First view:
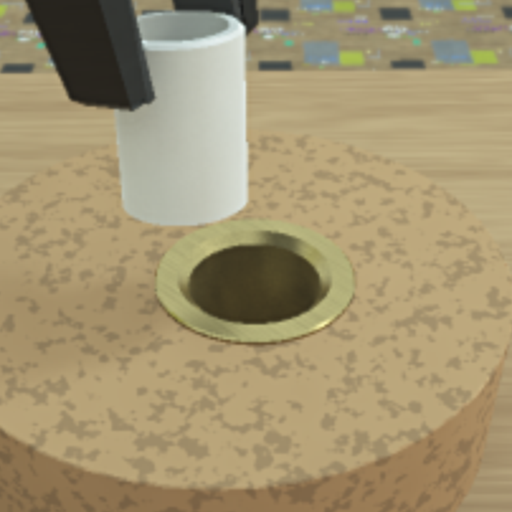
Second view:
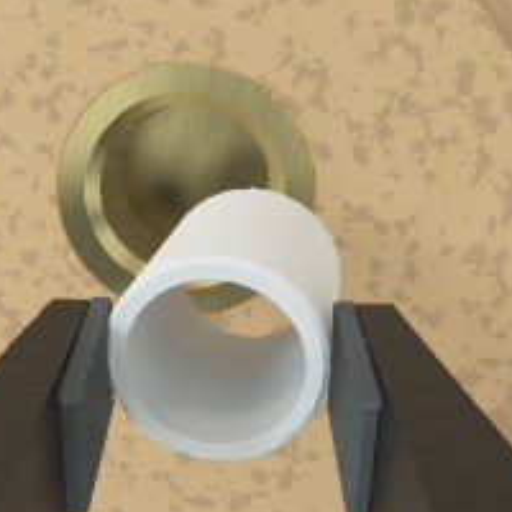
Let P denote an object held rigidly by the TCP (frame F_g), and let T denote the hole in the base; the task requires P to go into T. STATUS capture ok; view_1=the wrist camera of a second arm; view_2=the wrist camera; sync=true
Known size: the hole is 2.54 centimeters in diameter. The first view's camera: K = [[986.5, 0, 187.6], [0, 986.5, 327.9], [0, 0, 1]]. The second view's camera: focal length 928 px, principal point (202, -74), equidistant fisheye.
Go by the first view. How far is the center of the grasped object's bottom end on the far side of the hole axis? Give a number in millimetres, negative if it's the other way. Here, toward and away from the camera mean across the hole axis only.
-3.1
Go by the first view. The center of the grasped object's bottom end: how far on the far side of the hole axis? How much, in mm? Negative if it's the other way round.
-3.1
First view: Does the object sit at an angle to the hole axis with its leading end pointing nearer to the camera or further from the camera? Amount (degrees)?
Nearer, 9°
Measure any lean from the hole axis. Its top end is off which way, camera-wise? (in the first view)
Away from the camera.
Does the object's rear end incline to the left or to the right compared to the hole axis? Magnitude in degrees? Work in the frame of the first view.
Left, 1°
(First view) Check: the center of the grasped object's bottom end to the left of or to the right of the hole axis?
Left
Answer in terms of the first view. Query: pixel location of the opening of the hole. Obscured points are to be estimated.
(254, 274)
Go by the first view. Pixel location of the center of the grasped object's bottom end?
(185, 199)
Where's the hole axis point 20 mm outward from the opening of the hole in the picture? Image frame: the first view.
(255, 184)
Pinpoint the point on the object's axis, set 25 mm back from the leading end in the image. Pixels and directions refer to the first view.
(177, 56)
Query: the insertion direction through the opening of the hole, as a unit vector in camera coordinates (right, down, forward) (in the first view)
[0.04, 0.76, 0.65]
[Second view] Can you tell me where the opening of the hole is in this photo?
(184, 191)
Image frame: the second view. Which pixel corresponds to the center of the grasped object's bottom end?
(251, 272)
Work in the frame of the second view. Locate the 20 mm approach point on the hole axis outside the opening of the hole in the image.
(172, 209)
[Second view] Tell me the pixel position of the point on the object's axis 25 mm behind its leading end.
(221, 346)
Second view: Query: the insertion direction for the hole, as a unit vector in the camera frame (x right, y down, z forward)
[0.05, 0.17, 0.98]
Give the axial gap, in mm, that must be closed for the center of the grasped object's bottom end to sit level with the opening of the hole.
19.2 mm
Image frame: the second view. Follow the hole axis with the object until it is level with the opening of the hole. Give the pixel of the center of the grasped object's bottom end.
(251, 246)
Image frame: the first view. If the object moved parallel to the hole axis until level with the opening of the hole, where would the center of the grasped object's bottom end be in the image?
(189, 285)
